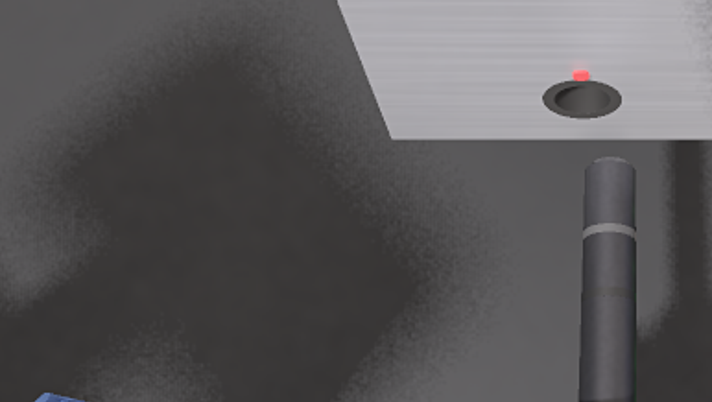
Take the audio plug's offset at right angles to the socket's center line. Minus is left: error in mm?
3.7 mm
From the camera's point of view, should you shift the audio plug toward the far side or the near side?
The near side
